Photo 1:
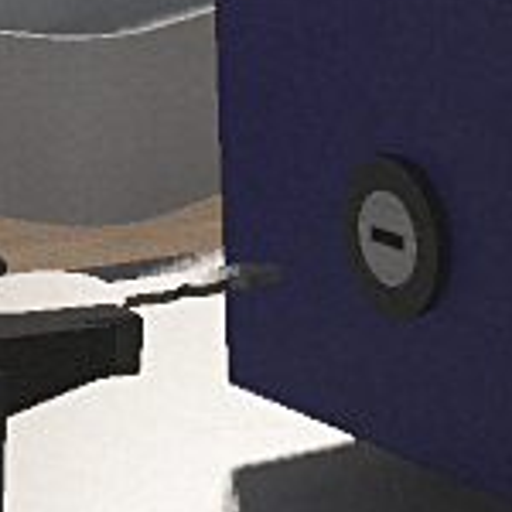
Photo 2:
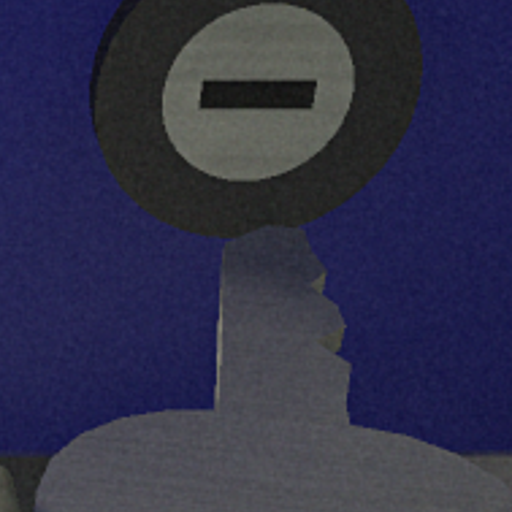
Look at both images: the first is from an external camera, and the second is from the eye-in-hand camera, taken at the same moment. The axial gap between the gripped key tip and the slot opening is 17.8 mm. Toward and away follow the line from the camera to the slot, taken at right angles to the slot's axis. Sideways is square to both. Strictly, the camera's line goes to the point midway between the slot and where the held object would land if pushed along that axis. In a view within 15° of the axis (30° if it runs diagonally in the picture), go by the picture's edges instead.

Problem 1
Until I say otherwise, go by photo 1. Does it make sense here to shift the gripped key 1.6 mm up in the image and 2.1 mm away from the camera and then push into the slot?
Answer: No. That move goes the wrong way. Swing the gripped key's tail end 3 degrees down in the image and 11 degrees toward the camera, pivoting on its tip. Move the gripped key 1.6 mm up in the image and 2.1 mm toward the camera. Then guide it straight in.
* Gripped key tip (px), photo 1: (276, 272)
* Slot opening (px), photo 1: (387, 238)
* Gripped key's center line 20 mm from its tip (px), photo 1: (142, 292)
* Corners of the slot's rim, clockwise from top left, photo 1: (370, 224), (404, 236), (404, 251), (370, 240)
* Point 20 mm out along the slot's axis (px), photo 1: (268, 262)
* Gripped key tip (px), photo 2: (283, 238)
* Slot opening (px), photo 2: (257, 94)
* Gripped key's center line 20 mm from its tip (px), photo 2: (283, 398)
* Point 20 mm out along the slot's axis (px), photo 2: (318, 224)
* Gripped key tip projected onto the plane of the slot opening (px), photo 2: (232, 122)
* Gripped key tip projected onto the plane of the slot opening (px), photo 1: (381, 251)
